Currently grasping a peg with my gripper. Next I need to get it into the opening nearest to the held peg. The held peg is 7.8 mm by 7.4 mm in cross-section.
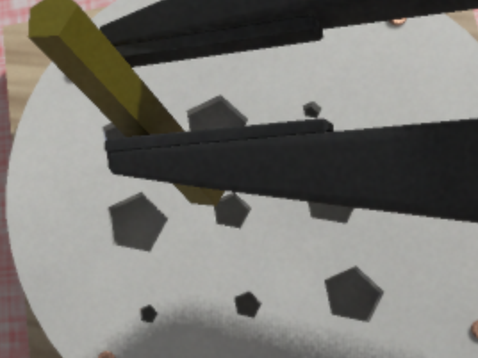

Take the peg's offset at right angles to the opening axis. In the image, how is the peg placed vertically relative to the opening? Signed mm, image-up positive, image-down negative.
-4 mm
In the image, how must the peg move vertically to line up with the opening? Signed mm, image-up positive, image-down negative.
+4 mm
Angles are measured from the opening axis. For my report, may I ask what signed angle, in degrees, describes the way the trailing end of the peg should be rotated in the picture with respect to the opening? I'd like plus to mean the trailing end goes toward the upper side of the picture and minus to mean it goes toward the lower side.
-13°
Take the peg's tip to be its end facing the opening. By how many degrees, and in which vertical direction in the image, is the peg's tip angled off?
13° down
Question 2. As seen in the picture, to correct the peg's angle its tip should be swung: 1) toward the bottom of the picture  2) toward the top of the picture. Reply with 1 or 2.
2
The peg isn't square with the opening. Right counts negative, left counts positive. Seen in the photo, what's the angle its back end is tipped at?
18°
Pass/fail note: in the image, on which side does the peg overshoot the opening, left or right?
Left
